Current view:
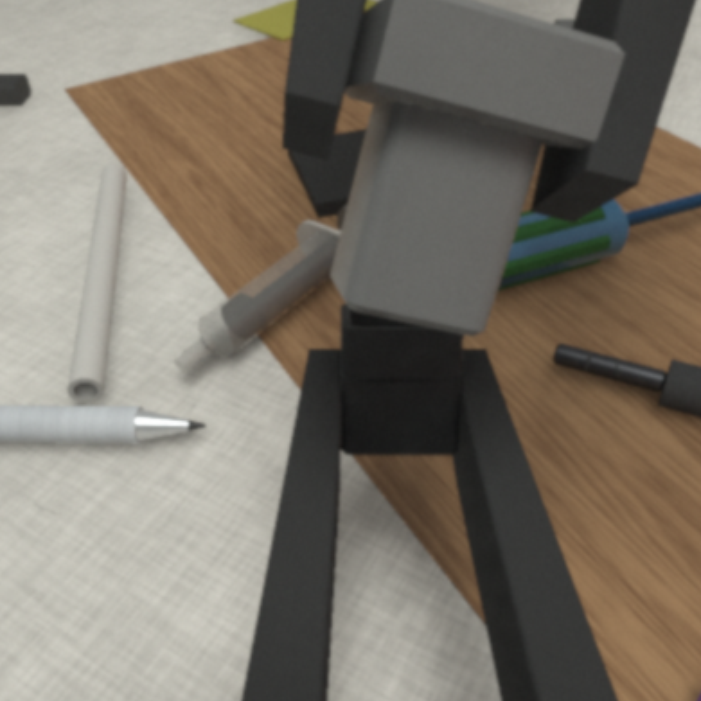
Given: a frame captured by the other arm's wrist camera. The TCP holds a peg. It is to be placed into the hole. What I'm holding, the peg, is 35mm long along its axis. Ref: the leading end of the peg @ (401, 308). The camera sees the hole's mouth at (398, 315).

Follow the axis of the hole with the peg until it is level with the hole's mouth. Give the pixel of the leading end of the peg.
(399, 390)
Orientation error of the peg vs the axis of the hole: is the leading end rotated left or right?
left
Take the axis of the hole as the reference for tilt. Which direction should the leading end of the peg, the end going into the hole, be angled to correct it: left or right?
right
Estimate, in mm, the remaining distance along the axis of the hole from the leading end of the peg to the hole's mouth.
11.0 mm
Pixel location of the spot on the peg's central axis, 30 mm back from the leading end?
(468, 66)
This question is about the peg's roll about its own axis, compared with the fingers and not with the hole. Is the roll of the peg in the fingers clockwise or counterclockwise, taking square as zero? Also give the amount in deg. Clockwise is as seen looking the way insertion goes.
counterclockwise, 7°
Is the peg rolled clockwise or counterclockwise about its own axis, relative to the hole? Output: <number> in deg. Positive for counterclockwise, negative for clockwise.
7
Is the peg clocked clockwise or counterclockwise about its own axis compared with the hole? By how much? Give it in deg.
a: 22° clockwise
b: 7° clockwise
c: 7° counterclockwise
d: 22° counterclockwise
c
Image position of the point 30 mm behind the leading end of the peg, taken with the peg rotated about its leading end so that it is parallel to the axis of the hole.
(407, 58)
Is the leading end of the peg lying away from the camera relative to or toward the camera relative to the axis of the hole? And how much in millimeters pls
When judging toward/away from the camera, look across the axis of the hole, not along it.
toward, 45.5 mm
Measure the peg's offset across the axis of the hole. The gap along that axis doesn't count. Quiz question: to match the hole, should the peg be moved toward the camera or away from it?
Away from it
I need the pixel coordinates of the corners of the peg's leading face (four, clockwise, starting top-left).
(334, 281), (444, 306), (478, 337), (350, 310)
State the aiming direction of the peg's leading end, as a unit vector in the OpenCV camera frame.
[-0.24, 0.94, 0.25]
